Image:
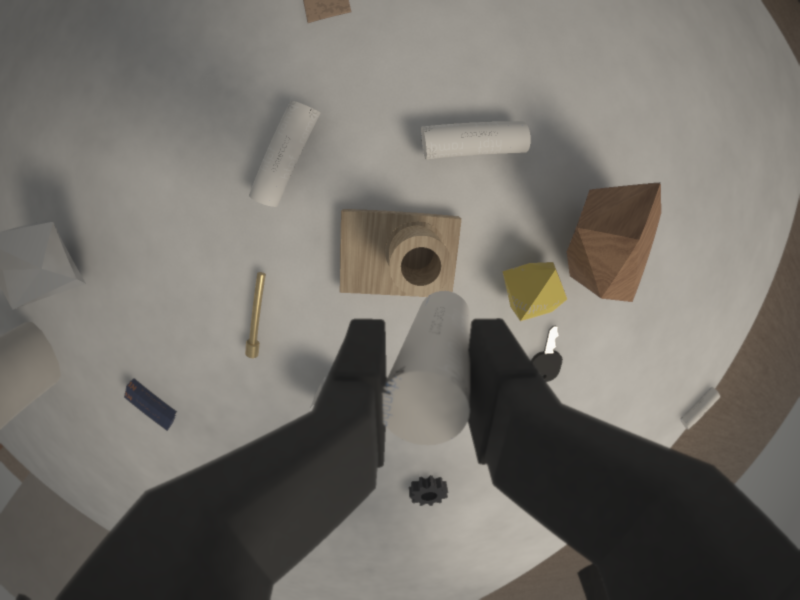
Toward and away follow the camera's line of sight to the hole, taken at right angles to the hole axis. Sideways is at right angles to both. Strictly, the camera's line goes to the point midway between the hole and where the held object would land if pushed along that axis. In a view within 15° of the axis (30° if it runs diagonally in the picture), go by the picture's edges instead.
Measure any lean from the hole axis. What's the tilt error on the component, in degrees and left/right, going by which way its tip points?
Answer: 11° right

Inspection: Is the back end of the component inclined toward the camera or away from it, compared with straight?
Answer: The back end is inclined 10° toward the camera.

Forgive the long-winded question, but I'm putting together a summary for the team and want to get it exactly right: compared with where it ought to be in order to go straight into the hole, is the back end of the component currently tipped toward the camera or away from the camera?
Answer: Toward

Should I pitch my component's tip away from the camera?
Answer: No.

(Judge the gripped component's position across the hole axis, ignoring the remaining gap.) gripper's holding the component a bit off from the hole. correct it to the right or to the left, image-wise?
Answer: to the left

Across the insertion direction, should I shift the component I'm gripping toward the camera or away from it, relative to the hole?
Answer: I should shift it toward the camera.

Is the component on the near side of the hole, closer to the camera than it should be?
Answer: No
